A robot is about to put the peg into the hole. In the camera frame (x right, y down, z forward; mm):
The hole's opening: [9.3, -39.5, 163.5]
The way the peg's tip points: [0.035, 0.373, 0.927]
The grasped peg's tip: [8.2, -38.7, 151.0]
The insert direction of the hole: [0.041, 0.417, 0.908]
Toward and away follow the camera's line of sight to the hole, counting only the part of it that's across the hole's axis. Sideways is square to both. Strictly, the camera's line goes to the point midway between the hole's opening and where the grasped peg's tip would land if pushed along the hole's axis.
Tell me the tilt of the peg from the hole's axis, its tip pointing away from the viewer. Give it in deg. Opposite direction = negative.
3
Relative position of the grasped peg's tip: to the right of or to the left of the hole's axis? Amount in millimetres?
0.4 mm left
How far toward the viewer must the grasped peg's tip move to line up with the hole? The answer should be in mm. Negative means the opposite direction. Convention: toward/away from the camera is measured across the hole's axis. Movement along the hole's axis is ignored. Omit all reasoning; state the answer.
-6.0
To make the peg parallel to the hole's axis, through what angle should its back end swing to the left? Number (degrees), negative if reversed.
0
